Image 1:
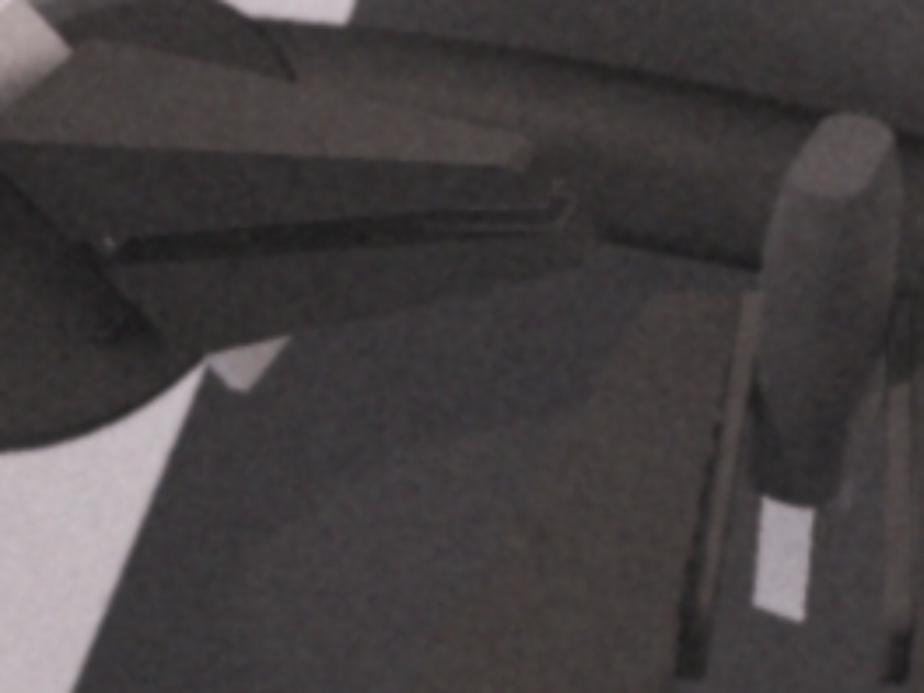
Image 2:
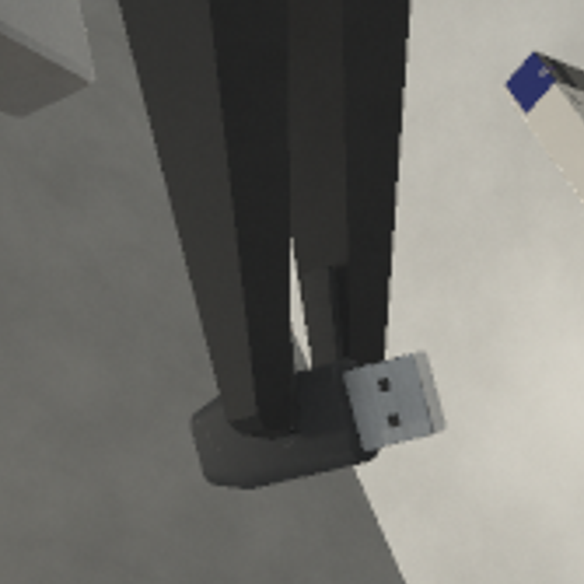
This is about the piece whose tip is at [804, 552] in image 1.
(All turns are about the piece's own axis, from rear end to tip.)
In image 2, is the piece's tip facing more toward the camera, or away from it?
Toward
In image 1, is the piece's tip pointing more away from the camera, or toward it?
Away
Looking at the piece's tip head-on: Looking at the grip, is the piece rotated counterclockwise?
Yes
